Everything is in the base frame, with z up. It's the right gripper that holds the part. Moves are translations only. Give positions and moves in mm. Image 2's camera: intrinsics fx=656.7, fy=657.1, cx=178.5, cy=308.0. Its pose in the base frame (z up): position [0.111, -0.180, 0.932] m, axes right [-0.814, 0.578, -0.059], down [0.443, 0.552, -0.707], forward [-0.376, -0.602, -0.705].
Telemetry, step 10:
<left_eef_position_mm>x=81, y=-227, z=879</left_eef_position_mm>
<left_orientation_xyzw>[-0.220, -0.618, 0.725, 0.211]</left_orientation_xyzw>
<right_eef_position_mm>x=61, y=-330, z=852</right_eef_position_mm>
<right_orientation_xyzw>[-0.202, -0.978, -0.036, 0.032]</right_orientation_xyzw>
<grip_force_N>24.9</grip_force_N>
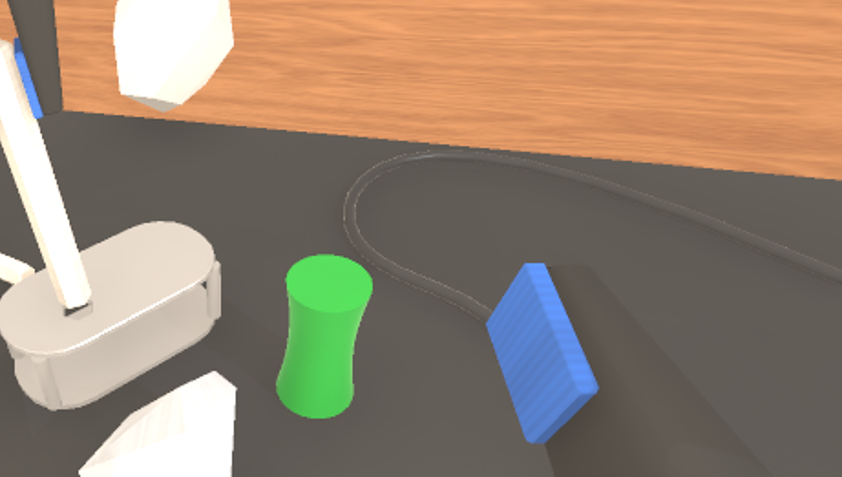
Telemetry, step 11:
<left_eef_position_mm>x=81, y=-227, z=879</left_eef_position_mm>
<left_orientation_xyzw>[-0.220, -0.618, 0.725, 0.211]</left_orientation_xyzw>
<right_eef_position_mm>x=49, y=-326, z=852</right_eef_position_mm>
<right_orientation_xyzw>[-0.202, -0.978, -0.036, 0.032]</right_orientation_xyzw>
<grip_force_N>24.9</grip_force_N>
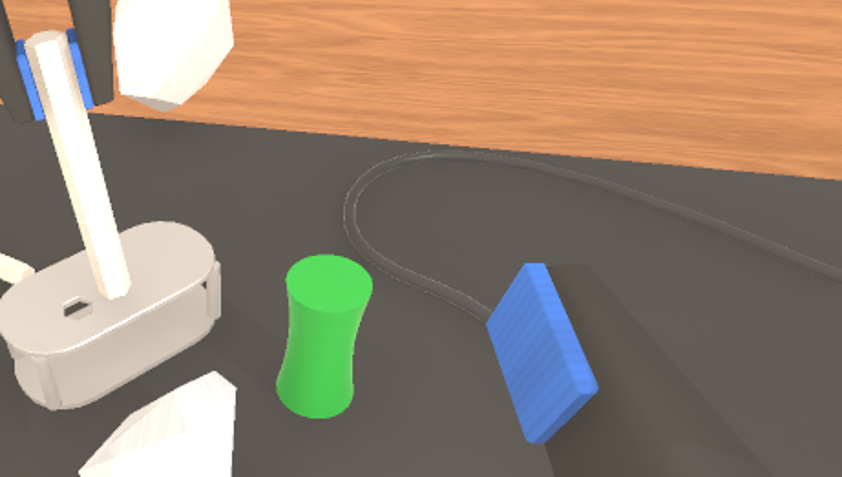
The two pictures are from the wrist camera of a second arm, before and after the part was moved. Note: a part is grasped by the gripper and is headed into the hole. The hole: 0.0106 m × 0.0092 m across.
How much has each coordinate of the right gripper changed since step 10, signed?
x=-12, y=4, z=0
